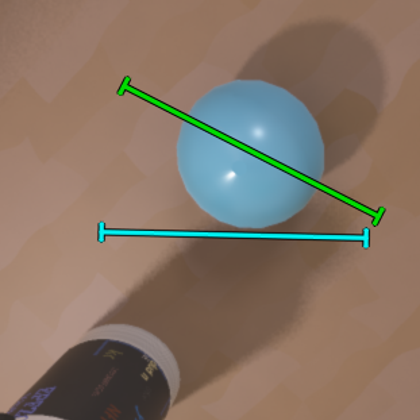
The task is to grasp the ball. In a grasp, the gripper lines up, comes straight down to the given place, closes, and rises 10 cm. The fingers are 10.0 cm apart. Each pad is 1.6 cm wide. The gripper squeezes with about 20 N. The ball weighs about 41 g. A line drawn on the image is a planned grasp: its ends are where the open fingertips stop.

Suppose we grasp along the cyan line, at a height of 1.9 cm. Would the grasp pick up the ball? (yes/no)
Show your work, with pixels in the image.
Open fingertips: [101, 232] and [366, 238]
Way in: clear.
The fingers overlap it by 1.7 cm from their tips.
They only catch its edge, so the first finger pushes it aside.
Answer: no
